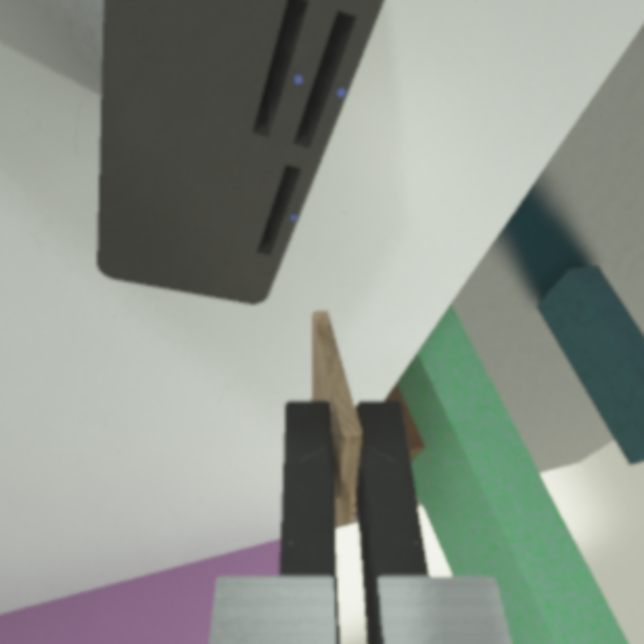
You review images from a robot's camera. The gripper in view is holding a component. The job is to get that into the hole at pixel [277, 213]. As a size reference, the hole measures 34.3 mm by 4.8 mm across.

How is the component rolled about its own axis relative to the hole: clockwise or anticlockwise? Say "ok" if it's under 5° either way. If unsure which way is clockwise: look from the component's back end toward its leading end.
Anticlockwise
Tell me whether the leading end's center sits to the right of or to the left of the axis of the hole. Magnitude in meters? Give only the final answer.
0.0103 m right
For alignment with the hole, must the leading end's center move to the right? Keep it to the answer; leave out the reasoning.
No
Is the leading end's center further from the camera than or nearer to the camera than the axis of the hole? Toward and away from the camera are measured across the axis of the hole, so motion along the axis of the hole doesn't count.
Further
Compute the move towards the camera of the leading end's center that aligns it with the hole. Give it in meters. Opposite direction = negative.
0.0127
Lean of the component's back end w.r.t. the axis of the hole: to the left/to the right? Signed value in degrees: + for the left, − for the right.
-6
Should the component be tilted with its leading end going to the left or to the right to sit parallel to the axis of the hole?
Right
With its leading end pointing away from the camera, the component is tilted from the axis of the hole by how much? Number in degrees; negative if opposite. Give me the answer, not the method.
14
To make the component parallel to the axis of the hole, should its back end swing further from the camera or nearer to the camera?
Further
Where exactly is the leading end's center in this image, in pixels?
(318,359)
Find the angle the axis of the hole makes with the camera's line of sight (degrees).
41
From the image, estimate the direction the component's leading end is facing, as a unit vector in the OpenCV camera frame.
[-0.14, -0.73, 0.67]
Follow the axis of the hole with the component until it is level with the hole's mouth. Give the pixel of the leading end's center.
(311,243)
